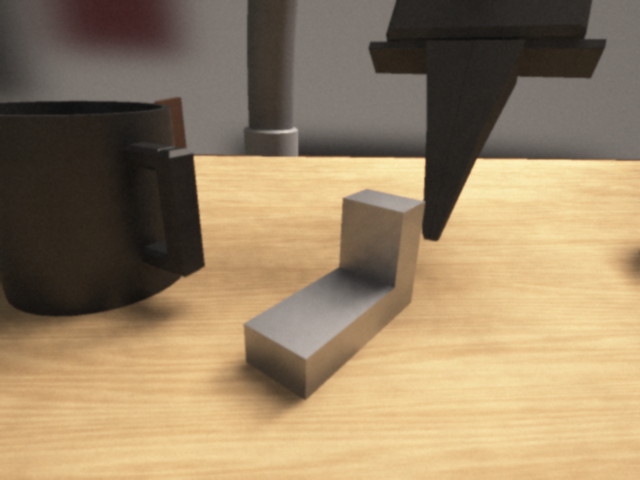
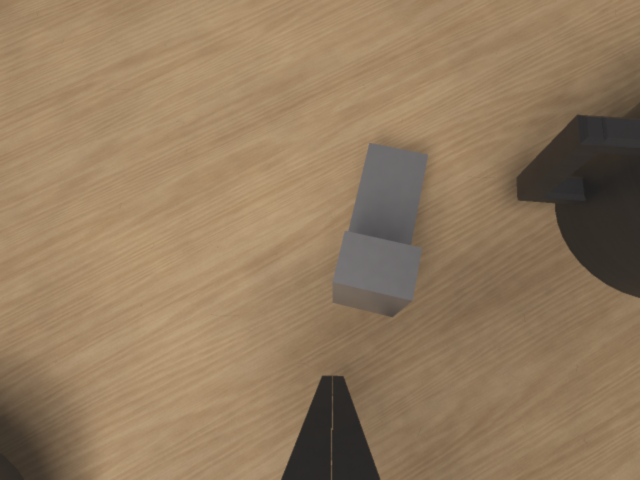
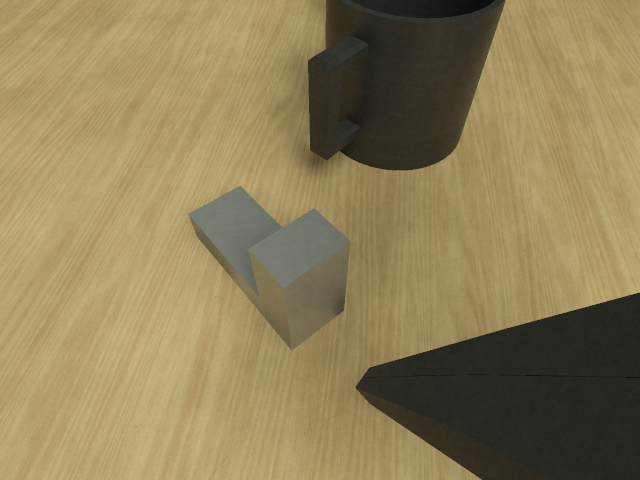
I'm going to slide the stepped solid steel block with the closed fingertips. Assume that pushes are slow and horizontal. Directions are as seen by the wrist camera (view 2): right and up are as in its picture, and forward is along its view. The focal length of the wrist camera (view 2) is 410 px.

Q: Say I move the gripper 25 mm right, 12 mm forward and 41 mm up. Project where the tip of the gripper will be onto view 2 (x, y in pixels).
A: (388, 278)

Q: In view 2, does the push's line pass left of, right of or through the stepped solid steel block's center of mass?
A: Right of it

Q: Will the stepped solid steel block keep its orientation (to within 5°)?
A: No
